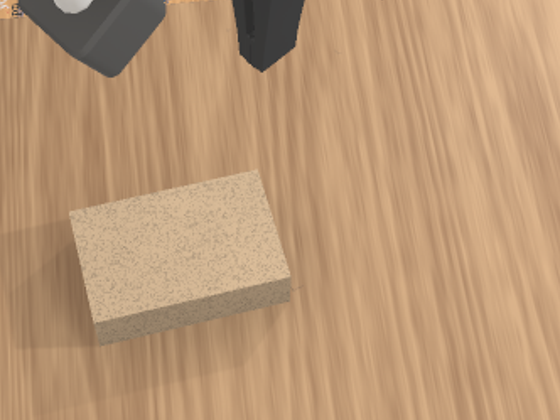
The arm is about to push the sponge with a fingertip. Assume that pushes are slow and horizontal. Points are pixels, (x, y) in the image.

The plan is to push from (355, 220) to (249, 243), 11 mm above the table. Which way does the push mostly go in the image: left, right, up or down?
left

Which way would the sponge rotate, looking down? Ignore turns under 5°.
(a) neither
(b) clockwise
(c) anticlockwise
a
